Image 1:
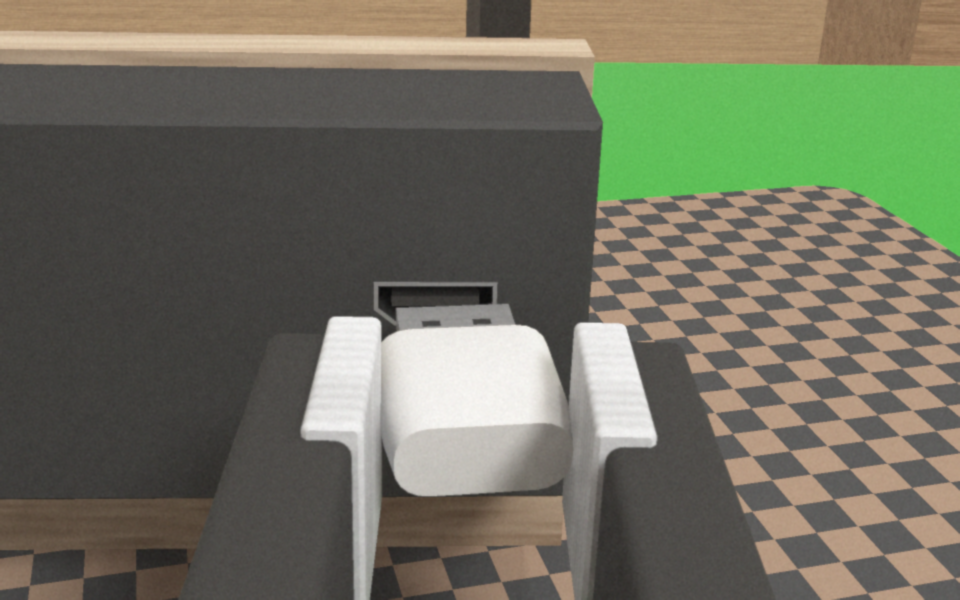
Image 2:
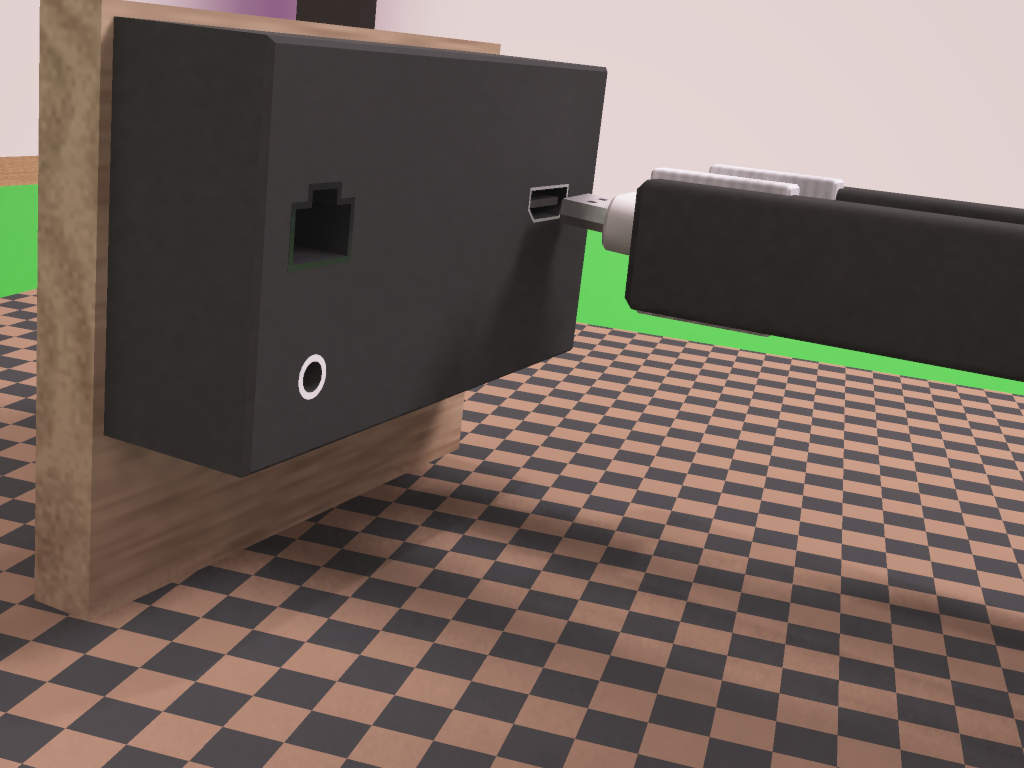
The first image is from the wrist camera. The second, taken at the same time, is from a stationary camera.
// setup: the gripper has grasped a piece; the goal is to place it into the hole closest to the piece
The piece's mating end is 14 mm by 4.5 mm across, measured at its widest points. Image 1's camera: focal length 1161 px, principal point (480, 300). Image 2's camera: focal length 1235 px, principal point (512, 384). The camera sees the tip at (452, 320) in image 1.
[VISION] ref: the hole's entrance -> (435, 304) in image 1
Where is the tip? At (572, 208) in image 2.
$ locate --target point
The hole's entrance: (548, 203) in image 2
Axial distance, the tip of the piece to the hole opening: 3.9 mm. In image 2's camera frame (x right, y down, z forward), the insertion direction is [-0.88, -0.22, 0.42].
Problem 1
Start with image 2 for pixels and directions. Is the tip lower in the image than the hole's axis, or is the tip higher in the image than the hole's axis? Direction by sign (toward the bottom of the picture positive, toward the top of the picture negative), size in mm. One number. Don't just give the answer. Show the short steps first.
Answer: Tip at (572, 208), hole at (548, 203)
Gap along the axis ≈ 3.9 mm
Pushed straight in, it lands at (552, 204)
Its miss has a component of 0.8 px toward the bottom of the picture
Scale that way ≈ 5.7 px/mm
Offset = 0.8 / 5.7 = 0.1 mm
Answer: +0.1
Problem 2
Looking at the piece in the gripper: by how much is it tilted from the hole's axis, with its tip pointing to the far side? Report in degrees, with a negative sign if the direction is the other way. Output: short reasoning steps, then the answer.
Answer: Tip at (572, 208)
10 mm back along its center line: (625, 220)
If it were straight, that would be at (624, 217)
The difference has a component of 2.2 px to the far side
At about 2.08 px/mm, that's 2.2 / 2.08 = 1.1 mm
Its rear end leans asin(1.1 / 10) = 6° that way, so its tip points to the near side
Answer: -6
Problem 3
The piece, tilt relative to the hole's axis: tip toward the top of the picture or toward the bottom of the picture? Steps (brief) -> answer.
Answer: Tip at (572, 208)
10 mm back along its center line: (625, 220)
If it were straight, that would be at (624, 217)
The difference has a component of 3.1 px toward the bottom of the picture
At about 5.81 px/mm, that's 3.1 / 5.81 = 0.5 mm
Its rear end leans asin(0.5 / 10) = 3° that way, so its tip points toward the top of the picture
Answer: Up
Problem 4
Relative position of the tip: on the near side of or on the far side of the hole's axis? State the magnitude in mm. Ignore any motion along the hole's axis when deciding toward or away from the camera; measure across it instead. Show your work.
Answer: Image 2: tip at (572, 208), hole at (548, 203)
Image 1: tip at (452, 320), hole at (435, 304)
Let g be the gap along the axis, d the offset away from image 2's camera, and s the offset downward in image 2
s ≈ 0.1 mm
In image 2 it looks 4.4 mm out along the axis: 0.91 g + 0.42 d = 4.4
In image 1 it looks 2.0 mm across the axis (right is positive): 0.99 d - 0.16 s = 2.0
Solving: g = 3.9 mm, d = 2.0 mm
Answer: Far side, 2.0 mm
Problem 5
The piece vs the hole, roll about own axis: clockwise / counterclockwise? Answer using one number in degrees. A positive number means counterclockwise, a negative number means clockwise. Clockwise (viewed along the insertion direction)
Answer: 0
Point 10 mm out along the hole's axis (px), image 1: (436, 340)
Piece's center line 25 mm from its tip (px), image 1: (479, 440)
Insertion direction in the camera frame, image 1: [-0.05, -0.44, 0.90]
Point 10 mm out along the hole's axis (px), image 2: (599, 212)
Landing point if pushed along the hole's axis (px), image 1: (451, 306)
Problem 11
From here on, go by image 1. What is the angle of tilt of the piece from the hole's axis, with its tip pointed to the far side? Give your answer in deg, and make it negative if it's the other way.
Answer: -4
